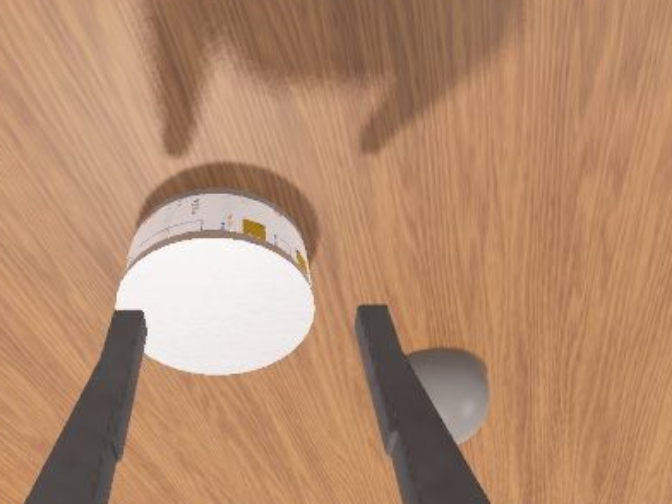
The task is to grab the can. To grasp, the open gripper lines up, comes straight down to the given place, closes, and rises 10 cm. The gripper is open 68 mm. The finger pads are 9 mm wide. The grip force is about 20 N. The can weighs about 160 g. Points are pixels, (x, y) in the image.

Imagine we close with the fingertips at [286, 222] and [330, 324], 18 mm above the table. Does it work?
No.
